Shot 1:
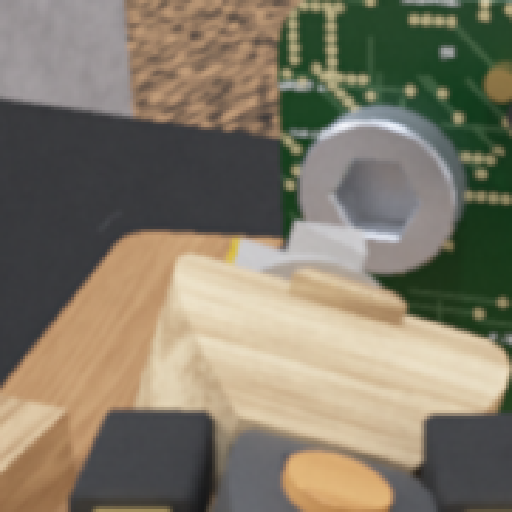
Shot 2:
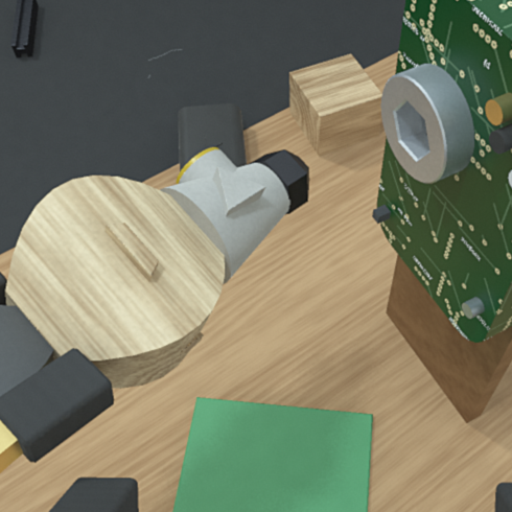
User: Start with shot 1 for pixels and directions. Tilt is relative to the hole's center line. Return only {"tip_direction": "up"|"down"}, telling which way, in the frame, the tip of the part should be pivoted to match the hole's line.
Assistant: {"tip_direction": "up"}
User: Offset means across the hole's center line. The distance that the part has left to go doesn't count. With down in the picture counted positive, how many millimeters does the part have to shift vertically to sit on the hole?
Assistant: 2.4 mm
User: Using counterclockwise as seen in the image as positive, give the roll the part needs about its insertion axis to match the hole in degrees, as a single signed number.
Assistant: 17
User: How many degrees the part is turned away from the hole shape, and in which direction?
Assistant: 17° clockwise
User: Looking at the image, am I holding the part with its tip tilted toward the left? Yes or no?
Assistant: Yes
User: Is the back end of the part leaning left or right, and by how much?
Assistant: Right, 18°
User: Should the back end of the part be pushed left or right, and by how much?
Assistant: Left, 18°
